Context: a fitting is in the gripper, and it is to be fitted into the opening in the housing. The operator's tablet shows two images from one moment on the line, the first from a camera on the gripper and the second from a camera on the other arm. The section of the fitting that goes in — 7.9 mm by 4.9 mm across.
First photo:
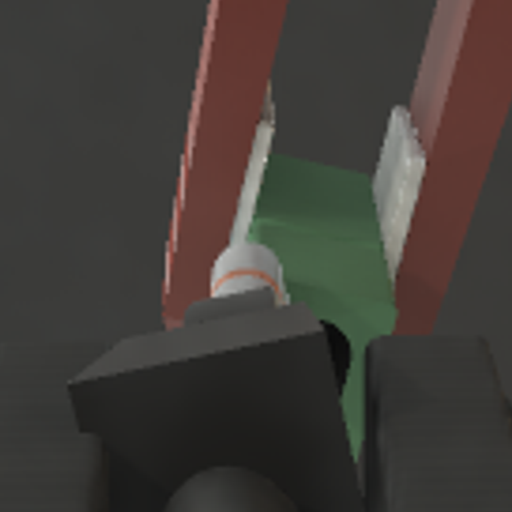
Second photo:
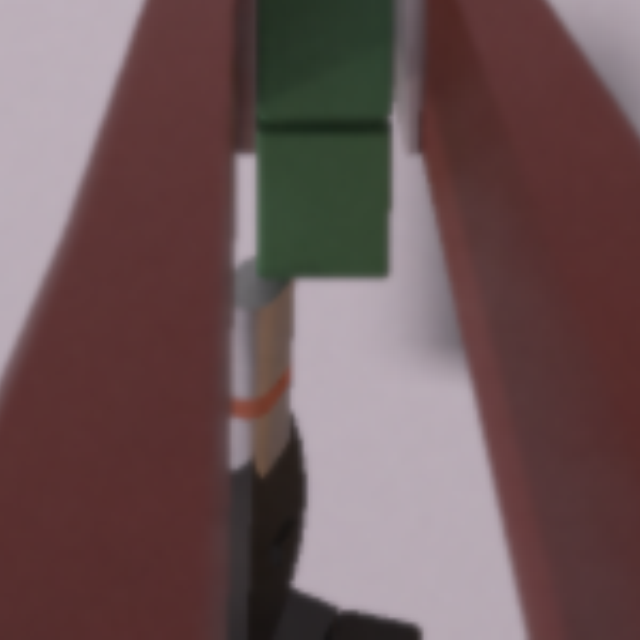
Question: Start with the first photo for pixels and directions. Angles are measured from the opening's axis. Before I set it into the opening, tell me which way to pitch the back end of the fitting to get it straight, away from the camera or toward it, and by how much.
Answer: Away from the camera by 3°
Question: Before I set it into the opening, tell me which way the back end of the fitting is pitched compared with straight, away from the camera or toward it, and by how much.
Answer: Toward the camera by 3°
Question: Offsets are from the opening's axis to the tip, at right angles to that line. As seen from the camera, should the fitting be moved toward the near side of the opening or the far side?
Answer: far
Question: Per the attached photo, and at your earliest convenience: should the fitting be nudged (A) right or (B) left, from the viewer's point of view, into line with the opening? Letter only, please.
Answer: A
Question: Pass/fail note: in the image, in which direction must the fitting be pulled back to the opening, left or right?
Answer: Right
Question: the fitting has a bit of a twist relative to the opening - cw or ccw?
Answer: ccw
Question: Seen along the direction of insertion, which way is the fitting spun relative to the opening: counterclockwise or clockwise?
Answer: It's spun counterclockwise.
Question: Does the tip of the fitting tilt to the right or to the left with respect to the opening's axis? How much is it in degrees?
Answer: 1° right
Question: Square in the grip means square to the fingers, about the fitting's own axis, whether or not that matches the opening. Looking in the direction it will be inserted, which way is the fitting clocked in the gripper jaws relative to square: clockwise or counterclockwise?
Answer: Counterclockwise
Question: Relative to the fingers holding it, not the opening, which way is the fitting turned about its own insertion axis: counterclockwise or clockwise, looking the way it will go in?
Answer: Counterclockwise
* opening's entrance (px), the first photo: (305, 376)
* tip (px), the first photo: (252, 294)
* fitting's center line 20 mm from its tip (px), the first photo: (248, 382)
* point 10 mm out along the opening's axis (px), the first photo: (309, 428)
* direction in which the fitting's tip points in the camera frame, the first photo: [0.01, -0.35, 0.94]
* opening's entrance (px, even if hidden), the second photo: (320, 227)
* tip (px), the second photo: (257, 281)
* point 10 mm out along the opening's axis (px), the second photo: (319, 335)
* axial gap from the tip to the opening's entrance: 1.1 mm
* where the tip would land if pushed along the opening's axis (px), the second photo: (257, 269)
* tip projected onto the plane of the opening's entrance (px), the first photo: (252, 289)
